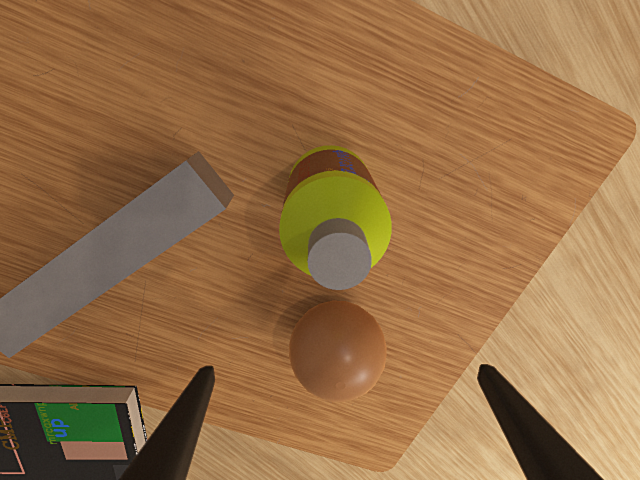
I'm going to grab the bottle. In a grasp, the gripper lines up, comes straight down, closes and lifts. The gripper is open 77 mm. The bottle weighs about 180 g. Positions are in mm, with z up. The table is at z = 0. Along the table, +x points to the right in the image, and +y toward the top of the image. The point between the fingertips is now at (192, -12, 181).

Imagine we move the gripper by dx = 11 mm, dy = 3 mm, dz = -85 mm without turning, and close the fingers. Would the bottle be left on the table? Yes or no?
No

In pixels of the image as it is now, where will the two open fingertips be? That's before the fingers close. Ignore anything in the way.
(275, 242) and (434, 242)

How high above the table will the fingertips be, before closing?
96 mm

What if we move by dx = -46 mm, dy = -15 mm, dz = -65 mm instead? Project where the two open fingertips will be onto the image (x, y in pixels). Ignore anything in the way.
(148, 298) and (318, 298)

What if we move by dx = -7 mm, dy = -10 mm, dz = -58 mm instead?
(231, 295) and (408, 294)

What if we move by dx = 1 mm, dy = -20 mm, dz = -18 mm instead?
(234, 381) and (453, 380)

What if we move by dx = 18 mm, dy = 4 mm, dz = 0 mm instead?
(277, 362) and (543, 361)

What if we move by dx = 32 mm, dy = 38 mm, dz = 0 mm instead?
(323, 255) and (624, 255)

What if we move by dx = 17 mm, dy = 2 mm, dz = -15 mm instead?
(275, 335) and (512, 334)
